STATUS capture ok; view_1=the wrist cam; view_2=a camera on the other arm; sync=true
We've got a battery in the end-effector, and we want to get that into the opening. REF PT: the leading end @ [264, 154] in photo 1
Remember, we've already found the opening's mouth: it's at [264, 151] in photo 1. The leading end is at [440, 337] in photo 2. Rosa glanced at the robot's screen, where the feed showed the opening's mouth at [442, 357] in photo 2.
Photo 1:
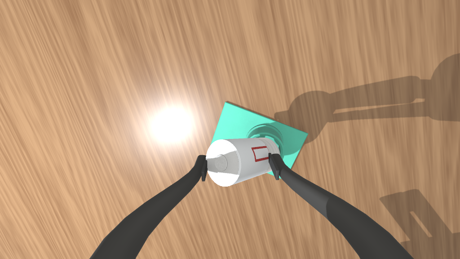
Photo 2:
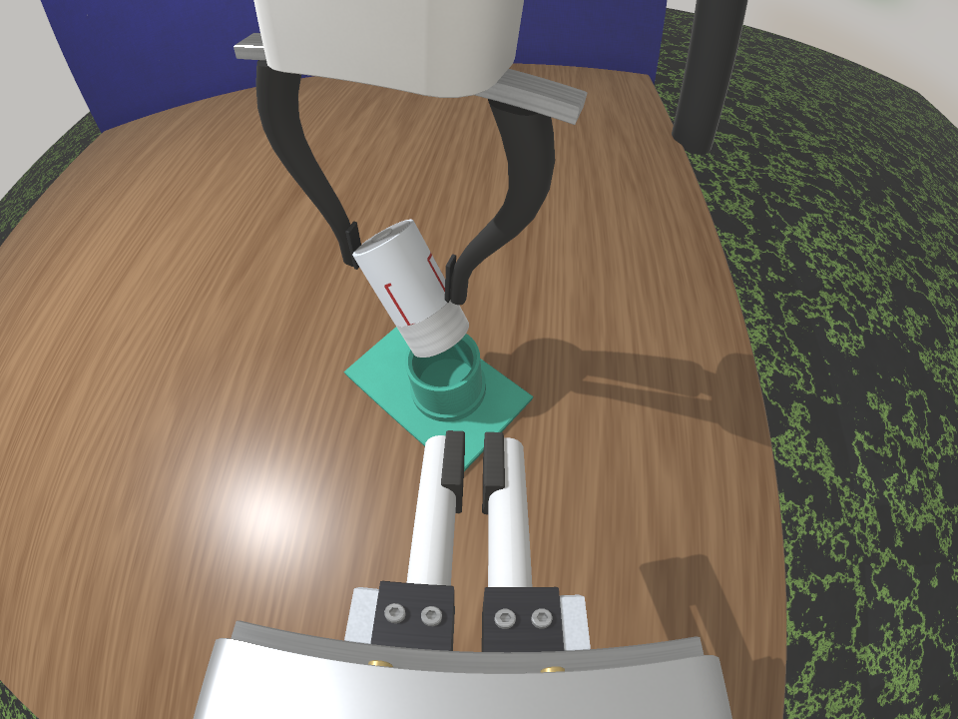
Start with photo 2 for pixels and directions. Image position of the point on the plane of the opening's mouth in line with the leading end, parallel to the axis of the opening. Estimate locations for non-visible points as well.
[444, 354]

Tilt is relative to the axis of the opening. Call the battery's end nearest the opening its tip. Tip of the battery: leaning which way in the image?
Right

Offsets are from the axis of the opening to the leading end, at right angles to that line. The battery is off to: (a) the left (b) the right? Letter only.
b

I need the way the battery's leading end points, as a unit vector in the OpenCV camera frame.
[0.42, 0.76, 0.49]

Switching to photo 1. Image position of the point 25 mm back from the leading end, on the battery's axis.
[249, 157]

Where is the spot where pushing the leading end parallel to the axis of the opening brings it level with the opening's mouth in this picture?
[264, 149]

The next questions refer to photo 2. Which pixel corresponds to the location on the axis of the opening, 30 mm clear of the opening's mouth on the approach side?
[435, 324]

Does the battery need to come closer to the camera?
Yes.

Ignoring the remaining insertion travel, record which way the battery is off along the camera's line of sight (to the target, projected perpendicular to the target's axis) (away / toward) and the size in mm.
Away, 2.2 mm

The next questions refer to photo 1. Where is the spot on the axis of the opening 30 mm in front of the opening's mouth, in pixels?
[263, 163]

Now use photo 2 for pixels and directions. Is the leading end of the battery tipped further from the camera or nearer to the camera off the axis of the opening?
Nearer

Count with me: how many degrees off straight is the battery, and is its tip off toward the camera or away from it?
27.1 degrees, toward the camera.

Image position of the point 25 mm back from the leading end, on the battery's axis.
[417, 298]

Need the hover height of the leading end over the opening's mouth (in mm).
15.4
